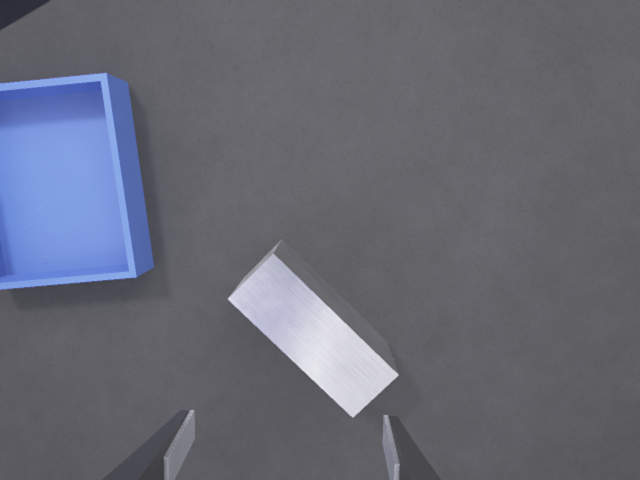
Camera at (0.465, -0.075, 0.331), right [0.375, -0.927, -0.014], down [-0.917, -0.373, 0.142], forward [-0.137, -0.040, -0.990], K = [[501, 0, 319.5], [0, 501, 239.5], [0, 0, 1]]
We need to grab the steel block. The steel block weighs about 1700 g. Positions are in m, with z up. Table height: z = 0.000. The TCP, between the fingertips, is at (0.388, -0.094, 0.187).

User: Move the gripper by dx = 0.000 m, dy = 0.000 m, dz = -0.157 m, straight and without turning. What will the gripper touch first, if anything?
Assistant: The steel block

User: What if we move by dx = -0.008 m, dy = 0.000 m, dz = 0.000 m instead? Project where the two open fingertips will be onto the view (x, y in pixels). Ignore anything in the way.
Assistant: (185, 447) and (372, 452)

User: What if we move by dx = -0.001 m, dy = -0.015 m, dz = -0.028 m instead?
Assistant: (251, 402) and (410, 406)

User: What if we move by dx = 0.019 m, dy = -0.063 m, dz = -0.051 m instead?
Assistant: (386, 375) and (528, 379)

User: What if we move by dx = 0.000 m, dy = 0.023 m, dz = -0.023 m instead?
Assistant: (151, 367) and (315, 372)

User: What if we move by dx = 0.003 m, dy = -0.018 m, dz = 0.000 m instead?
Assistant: (253, 436) and (440, 441)

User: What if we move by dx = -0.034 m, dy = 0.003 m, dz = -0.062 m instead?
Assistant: (199, 418) and (330, 421)
